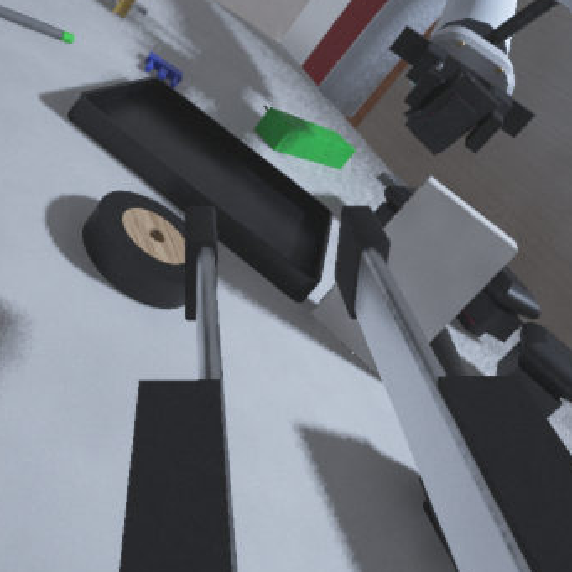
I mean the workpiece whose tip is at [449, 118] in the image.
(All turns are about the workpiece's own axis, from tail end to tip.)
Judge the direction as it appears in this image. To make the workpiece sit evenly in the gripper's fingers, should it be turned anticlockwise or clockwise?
anticlockwise

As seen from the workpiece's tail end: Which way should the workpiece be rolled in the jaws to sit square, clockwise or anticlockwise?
clockwise
